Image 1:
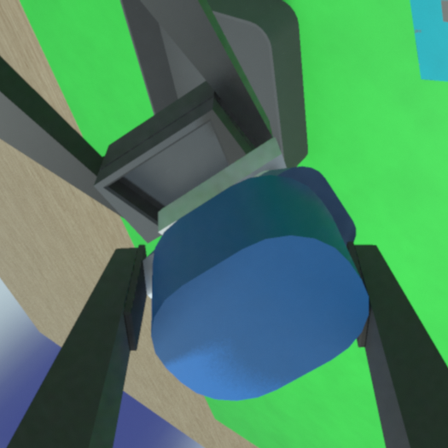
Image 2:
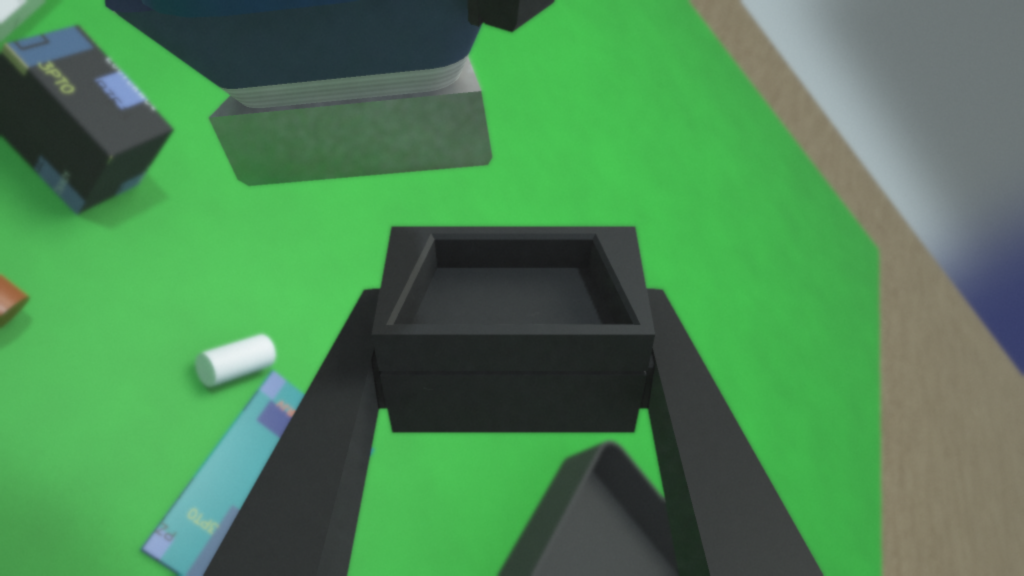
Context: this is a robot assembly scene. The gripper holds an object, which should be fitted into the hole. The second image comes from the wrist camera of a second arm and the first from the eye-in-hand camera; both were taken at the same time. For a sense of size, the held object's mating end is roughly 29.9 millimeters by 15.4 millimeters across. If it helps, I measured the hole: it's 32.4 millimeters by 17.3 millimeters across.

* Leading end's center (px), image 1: (234, 198)
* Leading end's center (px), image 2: (376, 140)
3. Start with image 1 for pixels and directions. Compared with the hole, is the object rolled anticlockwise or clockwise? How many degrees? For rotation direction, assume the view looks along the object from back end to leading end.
Clockwise, 1.2°
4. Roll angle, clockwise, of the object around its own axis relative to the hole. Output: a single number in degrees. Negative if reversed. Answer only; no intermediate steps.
1.2
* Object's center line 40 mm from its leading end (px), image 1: (258, 312)
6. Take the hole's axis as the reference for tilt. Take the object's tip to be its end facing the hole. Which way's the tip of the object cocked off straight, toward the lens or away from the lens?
Away
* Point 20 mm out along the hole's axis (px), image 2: (513, 160)
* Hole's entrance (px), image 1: (177, 181)
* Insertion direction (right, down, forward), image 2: [0.00, 0.71, 0.71]
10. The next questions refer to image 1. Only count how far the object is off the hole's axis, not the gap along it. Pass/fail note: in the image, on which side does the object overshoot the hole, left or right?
Right
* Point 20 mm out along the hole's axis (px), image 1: (170, 225)
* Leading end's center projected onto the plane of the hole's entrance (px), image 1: (235, 152)
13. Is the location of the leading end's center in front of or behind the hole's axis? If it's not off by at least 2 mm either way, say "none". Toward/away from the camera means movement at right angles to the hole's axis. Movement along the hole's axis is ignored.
In front
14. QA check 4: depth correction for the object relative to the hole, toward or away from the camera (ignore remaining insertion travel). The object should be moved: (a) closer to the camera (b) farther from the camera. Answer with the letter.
b
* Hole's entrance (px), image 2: (513, 276)
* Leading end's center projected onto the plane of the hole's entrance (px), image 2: (396, 269)
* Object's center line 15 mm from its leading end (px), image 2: (341, 23)
